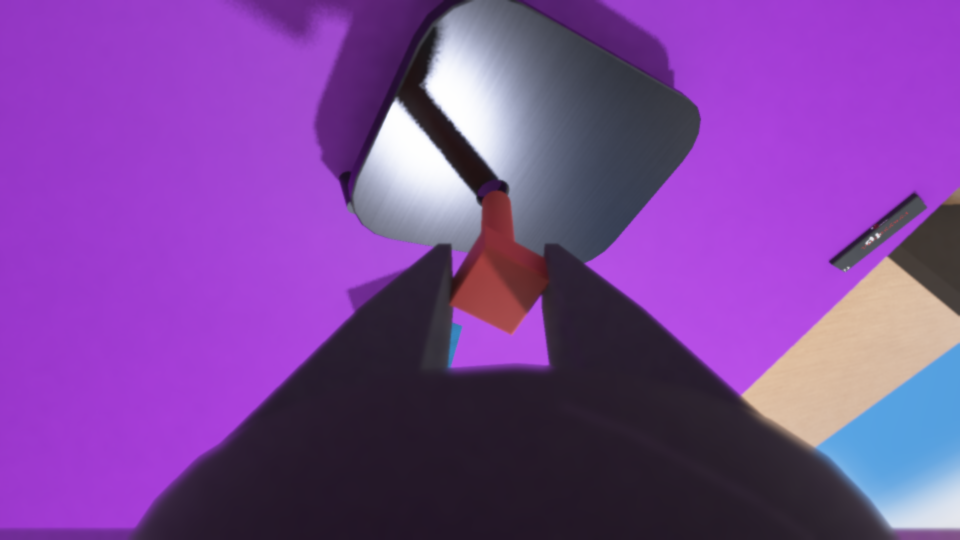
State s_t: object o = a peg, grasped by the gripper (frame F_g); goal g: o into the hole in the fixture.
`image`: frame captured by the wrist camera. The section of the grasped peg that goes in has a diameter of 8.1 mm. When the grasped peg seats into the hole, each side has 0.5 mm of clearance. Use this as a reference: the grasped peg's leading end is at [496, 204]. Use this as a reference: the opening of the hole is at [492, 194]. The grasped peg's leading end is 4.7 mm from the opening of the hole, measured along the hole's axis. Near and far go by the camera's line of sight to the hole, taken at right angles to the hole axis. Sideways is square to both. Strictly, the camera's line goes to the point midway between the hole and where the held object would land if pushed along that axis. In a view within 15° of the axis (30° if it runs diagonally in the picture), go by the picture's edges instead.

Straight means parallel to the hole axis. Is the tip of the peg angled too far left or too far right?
Too far right
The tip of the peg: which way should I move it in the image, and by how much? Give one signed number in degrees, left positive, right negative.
9°
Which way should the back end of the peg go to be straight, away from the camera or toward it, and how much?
Away from the camera, 29 degrees.
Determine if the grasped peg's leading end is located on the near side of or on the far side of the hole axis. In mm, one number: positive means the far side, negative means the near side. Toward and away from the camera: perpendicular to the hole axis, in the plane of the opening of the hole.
-0.4
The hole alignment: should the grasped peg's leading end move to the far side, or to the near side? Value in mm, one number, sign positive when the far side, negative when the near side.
+0.4
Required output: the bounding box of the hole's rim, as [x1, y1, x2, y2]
[478, 181, 507, 206]
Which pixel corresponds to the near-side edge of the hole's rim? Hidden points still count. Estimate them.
[487, 184]
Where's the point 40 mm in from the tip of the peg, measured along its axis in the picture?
[498, 269]
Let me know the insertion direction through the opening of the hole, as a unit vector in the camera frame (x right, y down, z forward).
[-0.36, -0.70, 0.62]
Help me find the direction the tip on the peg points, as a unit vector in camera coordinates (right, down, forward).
[0.00, -0.44, 0.90]
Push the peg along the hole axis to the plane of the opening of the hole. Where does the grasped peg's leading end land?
[490, 194]
